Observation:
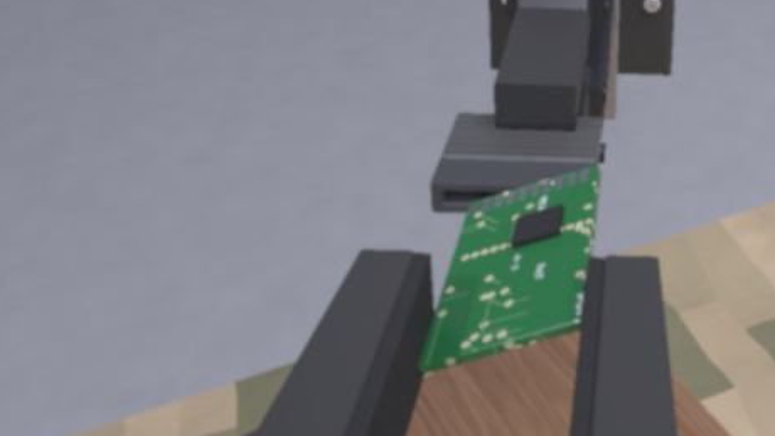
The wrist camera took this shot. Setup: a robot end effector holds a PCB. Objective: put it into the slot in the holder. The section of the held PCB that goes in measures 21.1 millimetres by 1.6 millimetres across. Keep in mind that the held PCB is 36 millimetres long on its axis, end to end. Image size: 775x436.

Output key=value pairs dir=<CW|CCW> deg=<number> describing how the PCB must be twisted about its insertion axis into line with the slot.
dir=CW deg=21

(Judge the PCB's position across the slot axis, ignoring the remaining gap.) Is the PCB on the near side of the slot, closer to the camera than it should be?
Yes

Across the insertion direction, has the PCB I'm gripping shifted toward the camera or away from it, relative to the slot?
It has shifted toward the camera.

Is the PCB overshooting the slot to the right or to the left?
right

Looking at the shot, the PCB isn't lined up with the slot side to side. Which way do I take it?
Left

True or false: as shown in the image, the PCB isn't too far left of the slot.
True

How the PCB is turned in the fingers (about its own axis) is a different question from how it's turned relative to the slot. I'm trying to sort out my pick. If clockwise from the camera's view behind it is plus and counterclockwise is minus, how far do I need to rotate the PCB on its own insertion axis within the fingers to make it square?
21°
